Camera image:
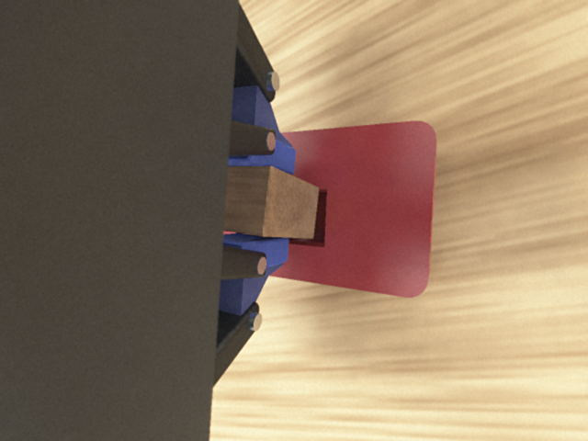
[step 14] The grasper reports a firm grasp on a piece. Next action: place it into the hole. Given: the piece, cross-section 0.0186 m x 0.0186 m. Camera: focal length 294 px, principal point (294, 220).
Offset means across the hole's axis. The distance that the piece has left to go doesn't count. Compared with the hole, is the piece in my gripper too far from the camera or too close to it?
It's too far from the camera.

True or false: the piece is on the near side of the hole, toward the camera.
False

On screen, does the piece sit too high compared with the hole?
Yes

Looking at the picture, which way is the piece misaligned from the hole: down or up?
Up

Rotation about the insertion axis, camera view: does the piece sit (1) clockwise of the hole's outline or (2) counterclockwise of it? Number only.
1

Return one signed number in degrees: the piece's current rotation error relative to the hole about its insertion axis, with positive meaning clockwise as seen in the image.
2.3

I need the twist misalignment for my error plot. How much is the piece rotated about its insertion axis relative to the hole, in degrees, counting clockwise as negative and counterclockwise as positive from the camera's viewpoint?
-2.3°

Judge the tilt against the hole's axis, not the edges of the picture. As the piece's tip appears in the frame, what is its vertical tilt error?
Tip tilted down

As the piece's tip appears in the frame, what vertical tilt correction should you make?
Tip tilted up

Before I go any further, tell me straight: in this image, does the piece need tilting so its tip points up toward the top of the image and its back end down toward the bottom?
Yes
